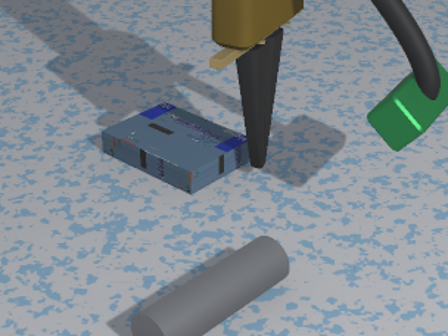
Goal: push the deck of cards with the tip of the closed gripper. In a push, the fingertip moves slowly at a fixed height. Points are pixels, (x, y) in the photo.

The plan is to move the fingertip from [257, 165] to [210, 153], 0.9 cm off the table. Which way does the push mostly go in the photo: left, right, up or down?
left

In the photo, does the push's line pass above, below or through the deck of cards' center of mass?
Through it

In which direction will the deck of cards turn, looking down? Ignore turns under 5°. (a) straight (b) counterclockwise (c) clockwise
a
